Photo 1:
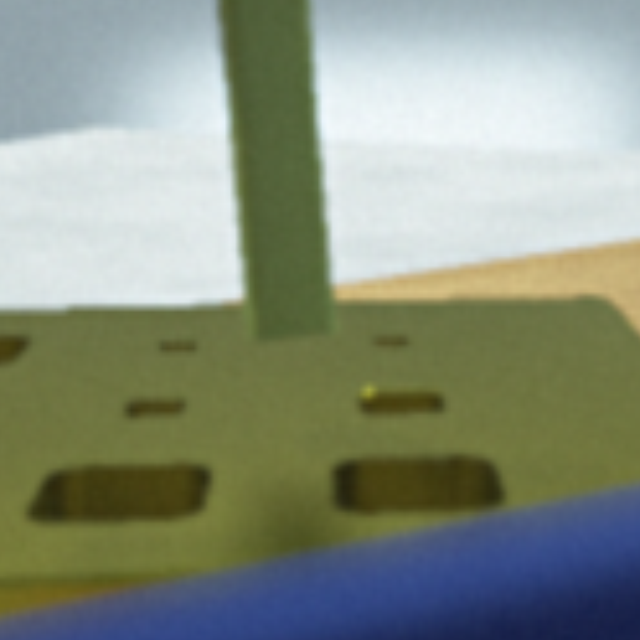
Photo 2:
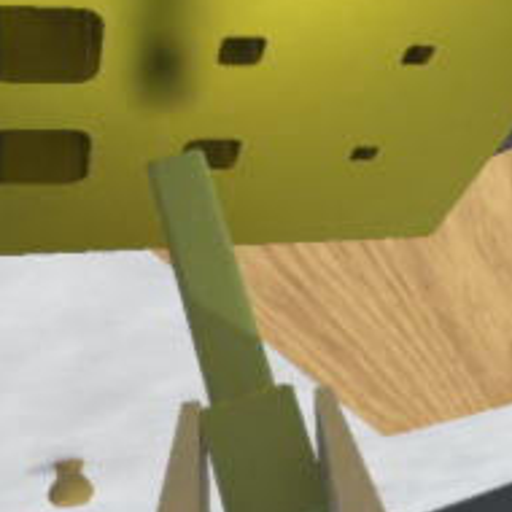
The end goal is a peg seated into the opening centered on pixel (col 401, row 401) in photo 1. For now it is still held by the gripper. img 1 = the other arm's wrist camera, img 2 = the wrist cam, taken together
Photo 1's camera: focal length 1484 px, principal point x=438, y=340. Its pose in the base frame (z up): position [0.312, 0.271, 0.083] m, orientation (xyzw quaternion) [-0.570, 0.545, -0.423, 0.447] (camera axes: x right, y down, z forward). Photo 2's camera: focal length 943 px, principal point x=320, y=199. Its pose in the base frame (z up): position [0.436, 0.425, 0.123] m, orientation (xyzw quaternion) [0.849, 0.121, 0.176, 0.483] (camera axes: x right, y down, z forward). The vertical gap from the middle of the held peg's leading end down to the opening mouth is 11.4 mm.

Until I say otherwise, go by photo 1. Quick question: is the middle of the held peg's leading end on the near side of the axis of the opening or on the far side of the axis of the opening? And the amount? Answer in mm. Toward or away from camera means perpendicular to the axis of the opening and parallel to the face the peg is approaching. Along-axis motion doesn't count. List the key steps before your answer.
Photo 1: tip at x=291, y=333, opening at x=401, y=401
Photo 2: tip at x=176, y=170, opening at x=210, y=155
Let g be the gap along the axis, d the offset away from photo 1's camera, and s the offset to the right in photo 1
s ≈ -13.2 mm
In photo 1 it looks 8.1 mm out along the axis: 0.96 g + 0.28 d + 0.01 s = 8.1
In photo 2 it looks -5.8 mm across the axis (right is positive): 0.97 d - 0.25 s = -5.8
Solving: g = 11.3 mm, d = -9.4 mm
Final answer: Near side, 9.4 mm
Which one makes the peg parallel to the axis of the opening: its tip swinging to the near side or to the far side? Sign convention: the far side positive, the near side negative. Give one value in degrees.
7
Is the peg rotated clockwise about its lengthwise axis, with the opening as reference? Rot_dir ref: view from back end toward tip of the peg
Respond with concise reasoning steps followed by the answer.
Across its tip, its midline runs from x=250, y=337 to x=331, y=328
Matched to the opening, that would run from x=249, y=336 to x=332, y=330
So it's rolled about 14° counterclockwise
Final answer: No
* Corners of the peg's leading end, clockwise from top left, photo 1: x=242, y=333, x=322, y=325, x=341, y=333, x=258, y=342
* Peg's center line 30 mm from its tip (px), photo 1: x=269, y=73
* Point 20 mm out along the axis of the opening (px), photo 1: x=400, y=244
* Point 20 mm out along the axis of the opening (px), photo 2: x=224, y=251
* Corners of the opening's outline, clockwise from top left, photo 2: x=186, y=140, x=243, y=139, x=232, y=170, x=178, y=171
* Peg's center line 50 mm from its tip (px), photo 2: x=260, y=458
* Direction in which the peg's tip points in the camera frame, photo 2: [-0.31, -0.82, 0.48]
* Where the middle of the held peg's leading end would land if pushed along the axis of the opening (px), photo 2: x=169, y=114
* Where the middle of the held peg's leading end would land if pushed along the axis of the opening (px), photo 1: x=293, y=426
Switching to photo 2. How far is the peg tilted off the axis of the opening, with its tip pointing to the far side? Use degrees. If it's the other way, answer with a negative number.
2
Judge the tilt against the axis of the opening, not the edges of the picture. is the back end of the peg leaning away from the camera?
no
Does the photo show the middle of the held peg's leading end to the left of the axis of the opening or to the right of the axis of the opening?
Left
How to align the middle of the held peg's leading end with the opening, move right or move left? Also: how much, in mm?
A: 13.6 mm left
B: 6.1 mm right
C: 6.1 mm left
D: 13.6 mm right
B
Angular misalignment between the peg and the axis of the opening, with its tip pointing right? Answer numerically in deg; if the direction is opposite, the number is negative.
-7
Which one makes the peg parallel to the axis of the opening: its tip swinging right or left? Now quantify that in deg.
Right, 7 degrees
